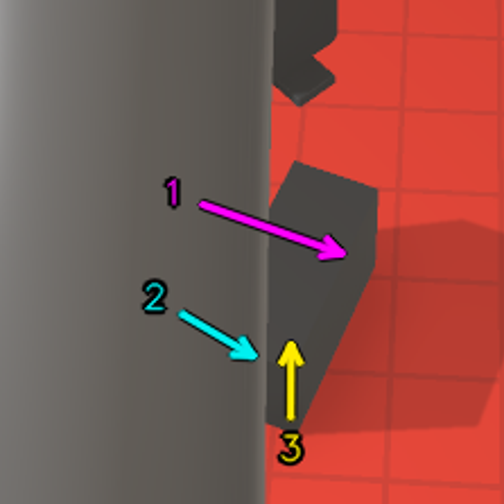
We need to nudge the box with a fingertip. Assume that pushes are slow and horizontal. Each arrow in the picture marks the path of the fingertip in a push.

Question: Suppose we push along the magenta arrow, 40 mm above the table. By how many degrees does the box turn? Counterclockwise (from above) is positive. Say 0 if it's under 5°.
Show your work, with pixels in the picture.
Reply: The push goes from (202, 204) to (341, 253).
In the picture, it goes mostly right.
The center of mass is at (295, 297).
The push's line passes above the center of mass.
Pushing right, above the center of mass, turns it clockwise.
Answer: -53
